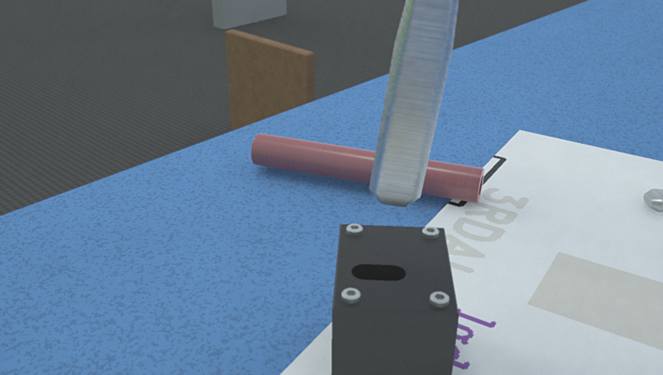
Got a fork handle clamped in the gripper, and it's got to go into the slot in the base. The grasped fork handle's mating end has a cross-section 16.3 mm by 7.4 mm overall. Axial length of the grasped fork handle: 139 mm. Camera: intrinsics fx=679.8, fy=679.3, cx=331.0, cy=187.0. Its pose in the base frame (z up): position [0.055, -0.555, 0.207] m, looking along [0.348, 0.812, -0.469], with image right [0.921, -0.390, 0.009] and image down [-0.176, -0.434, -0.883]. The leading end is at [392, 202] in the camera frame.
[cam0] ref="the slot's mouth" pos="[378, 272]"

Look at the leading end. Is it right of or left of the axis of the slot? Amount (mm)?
Right, 3 mm
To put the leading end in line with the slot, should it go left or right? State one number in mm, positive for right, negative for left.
-3
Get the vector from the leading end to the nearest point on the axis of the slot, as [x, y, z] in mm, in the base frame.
[-5.4, -3.1, 0.0]
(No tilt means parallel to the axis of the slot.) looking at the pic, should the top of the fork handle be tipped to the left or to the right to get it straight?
left
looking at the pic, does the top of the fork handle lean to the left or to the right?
right
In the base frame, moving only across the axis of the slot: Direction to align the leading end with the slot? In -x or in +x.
-x
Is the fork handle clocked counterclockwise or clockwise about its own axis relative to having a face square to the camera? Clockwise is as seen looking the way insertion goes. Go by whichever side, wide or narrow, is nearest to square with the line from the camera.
Counterclockwise
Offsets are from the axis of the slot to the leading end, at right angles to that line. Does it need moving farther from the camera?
No.
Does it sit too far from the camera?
Yes.
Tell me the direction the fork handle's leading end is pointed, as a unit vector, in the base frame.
[-0.11, 0.04, -0.99]
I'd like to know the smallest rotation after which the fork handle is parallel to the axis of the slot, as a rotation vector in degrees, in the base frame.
[-2, -7, 0]
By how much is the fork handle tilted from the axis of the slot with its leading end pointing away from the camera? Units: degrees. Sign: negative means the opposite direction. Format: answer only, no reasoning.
-1
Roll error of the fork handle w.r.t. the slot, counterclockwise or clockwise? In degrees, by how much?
Clockwise, 2°
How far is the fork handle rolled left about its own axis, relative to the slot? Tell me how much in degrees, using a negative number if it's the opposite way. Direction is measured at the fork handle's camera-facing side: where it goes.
+2
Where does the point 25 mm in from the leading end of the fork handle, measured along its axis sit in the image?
[407, 129]
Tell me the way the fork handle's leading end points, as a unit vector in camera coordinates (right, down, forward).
[-0.13, 0.88, 0.46]
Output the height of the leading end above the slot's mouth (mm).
23 mm
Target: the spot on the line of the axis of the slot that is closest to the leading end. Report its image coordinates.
[381, 210]
